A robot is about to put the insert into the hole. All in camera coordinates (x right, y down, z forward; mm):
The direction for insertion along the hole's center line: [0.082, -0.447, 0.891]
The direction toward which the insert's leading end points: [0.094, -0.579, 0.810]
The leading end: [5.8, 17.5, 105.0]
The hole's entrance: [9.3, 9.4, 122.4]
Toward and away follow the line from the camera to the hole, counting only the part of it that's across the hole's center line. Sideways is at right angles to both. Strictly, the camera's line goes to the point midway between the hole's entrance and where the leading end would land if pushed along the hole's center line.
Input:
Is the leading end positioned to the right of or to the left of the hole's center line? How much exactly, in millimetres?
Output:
Left, 1.9 mm
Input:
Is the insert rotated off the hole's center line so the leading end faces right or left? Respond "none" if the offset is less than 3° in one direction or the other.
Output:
none
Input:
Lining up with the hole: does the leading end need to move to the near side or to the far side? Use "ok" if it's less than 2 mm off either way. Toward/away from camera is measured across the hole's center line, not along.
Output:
ok
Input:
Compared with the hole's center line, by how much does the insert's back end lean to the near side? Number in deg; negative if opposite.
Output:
-9
